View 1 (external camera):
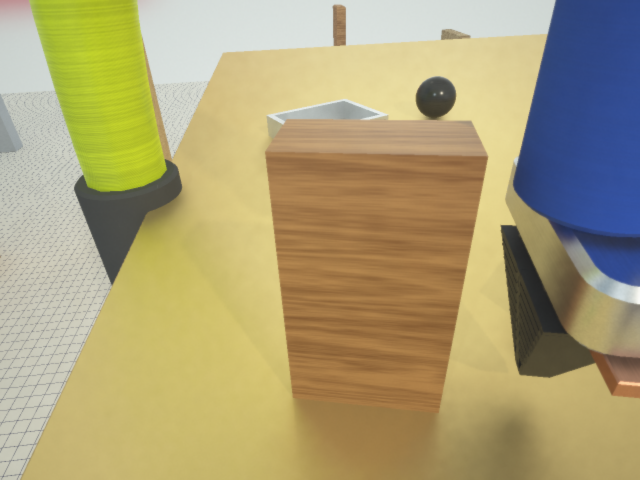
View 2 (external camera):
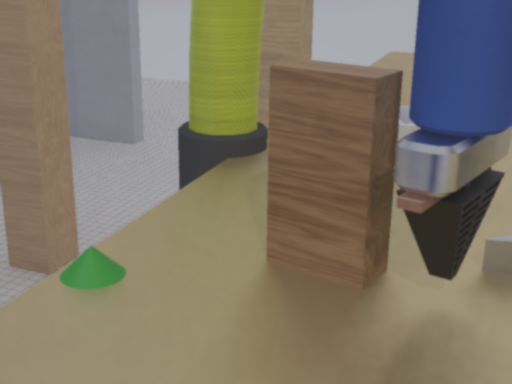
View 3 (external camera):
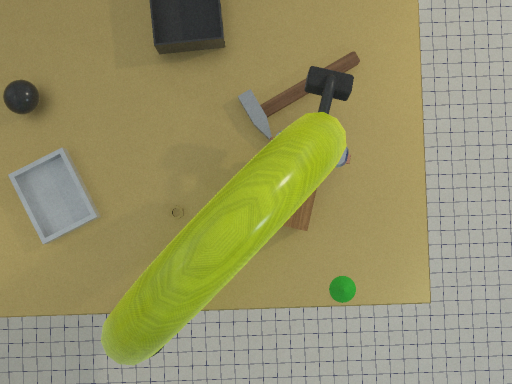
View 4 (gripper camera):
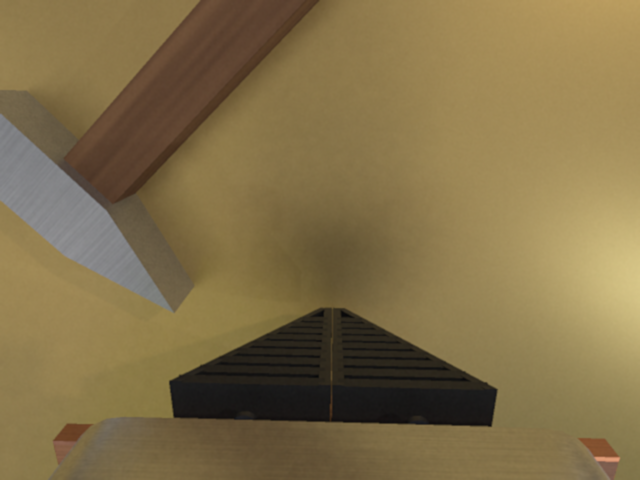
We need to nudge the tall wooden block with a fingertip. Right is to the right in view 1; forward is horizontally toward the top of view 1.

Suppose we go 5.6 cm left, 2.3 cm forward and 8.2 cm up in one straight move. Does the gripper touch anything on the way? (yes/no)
yes
